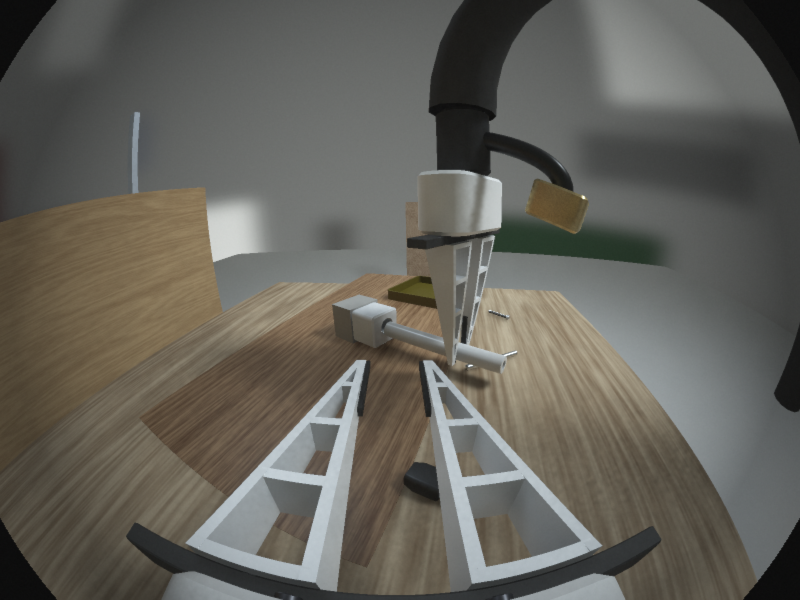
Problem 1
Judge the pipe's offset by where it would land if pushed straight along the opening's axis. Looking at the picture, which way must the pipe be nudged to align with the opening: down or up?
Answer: Up
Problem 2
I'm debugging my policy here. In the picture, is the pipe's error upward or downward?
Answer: Downward
